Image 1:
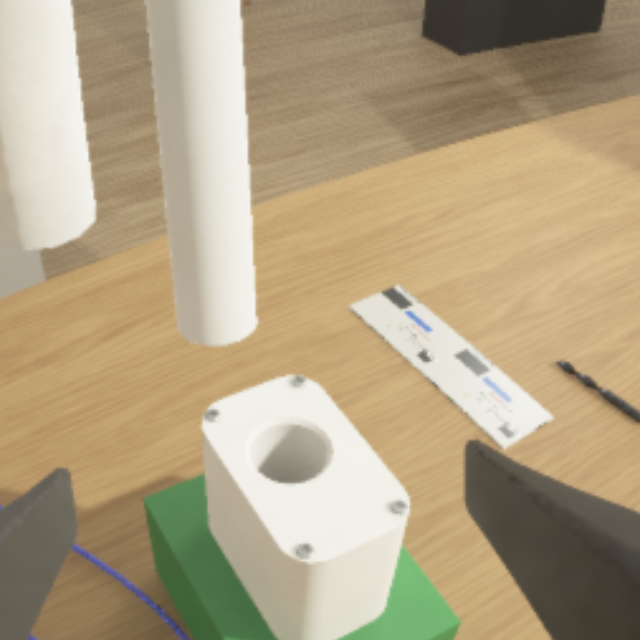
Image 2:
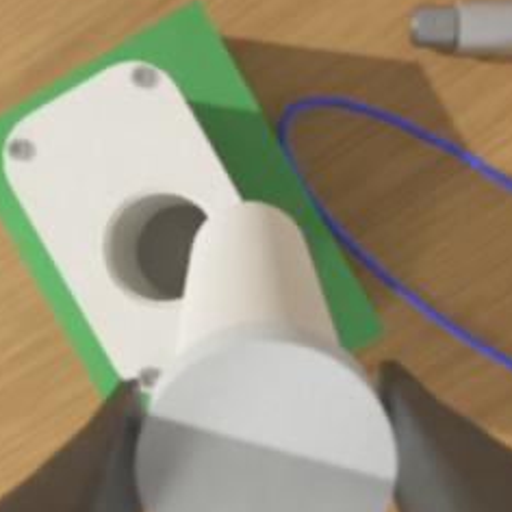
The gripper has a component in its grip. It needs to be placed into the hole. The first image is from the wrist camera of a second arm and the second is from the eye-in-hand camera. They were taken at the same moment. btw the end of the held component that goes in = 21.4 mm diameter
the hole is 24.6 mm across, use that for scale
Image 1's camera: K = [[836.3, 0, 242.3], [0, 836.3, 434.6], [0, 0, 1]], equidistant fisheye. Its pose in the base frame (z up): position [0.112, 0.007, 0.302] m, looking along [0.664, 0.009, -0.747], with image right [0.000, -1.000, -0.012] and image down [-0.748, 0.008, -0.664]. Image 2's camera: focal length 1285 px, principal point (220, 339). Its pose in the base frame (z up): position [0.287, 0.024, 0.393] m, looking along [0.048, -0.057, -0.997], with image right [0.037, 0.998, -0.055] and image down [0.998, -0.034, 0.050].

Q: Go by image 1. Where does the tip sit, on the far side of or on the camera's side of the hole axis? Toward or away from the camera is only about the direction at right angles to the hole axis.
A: Far side

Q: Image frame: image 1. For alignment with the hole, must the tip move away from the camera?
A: No

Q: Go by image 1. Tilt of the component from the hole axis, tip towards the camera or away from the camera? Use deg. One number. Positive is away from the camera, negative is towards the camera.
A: -11.0

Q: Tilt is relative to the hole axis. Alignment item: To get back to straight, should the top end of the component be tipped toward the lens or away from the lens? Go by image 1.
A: The top end should be tipped 11.0° toward the lens.

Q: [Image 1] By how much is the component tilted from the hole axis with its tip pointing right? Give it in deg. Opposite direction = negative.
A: 2.3

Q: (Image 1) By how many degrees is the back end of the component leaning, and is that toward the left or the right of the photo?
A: 2.3°, toward the left.
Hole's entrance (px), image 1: (289, 450)
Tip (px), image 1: (217, 327)
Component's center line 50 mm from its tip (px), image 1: (203, 152)
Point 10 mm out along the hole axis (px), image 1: (290, 428)
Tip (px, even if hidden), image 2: (249, 258)
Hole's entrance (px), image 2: (163, 247)
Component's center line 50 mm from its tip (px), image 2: (254, 317)
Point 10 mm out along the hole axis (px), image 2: (158, 246)
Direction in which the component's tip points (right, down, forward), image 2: [0.01, -0.24, 0.97]
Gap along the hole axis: 47 mm
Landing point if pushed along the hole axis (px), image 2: (256, 261)
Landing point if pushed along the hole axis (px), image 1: (222, 441)
